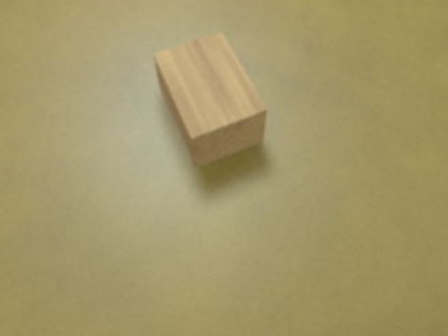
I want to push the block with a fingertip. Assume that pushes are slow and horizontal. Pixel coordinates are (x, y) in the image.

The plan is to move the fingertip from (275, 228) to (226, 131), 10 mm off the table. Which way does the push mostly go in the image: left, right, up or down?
up

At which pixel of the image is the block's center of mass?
(208, 97)

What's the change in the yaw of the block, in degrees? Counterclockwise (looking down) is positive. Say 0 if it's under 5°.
0
